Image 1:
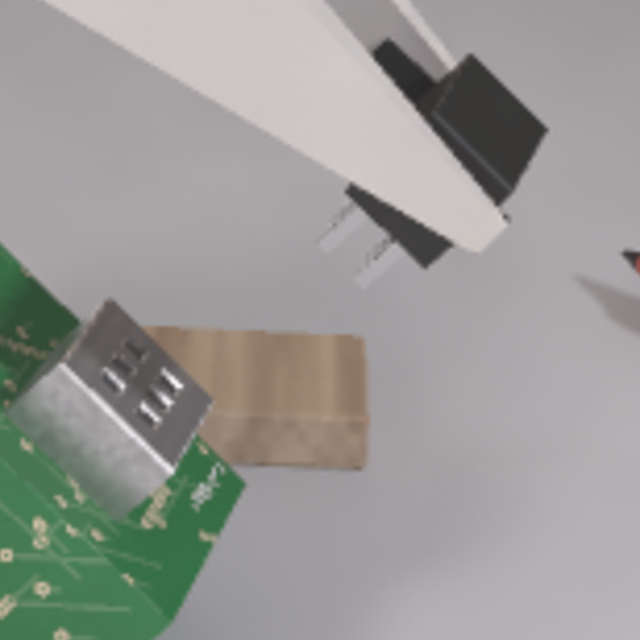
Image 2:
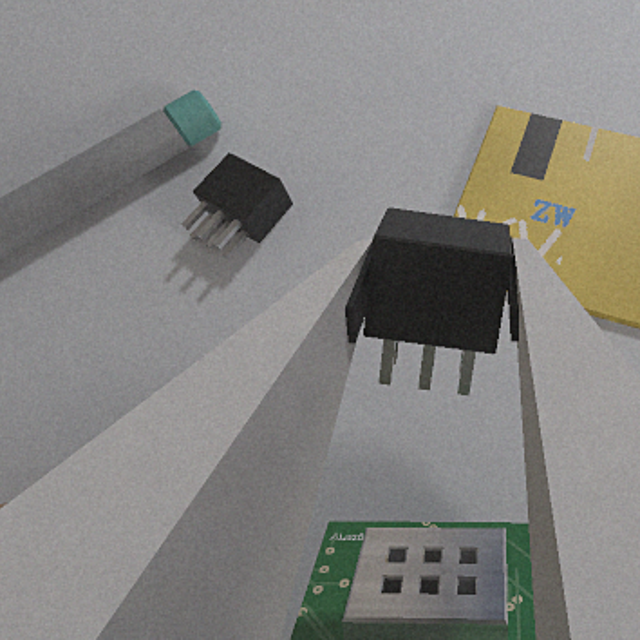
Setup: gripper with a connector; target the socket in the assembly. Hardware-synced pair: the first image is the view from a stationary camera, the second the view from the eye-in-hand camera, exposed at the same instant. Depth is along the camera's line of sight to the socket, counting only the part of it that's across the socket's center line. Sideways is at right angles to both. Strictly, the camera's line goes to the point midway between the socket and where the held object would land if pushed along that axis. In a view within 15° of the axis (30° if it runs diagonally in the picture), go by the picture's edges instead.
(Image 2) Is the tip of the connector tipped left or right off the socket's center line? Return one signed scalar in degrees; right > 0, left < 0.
-9
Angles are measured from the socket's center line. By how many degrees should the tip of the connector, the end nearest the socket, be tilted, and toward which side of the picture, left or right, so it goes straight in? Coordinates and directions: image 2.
9° to the right
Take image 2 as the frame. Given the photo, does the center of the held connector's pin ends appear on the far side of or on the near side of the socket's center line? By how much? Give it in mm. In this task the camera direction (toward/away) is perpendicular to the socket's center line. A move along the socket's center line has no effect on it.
4.1 mm to the far side
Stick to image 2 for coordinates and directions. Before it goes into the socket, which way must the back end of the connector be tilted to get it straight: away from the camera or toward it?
The back end must be tilted 2° away from the camera.
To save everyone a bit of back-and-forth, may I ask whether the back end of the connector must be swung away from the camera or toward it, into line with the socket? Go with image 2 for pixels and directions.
Away
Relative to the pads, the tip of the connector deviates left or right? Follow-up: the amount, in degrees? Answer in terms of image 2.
9 degrees left
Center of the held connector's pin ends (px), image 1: (355, 242)
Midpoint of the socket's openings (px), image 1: (141, 381)
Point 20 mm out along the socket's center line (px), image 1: (274, 261)
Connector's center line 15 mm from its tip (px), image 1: (454, 155)
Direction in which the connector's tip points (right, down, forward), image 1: [-0.70, 0.56, 0.44]
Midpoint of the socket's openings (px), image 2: (430, 569)
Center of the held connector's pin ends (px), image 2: (426, 375)
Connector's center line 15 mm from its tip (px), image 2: (440, 272)
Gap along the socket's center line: 27.7 mm
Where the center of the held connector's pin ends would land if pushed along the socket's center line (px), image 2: (433, 545)
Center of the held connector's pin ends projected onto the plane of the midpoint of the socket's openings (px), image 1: (170, 409)
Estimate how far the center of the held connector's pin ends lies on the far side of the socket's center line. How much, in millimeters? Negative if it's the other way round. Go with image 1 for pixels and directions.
+0.4
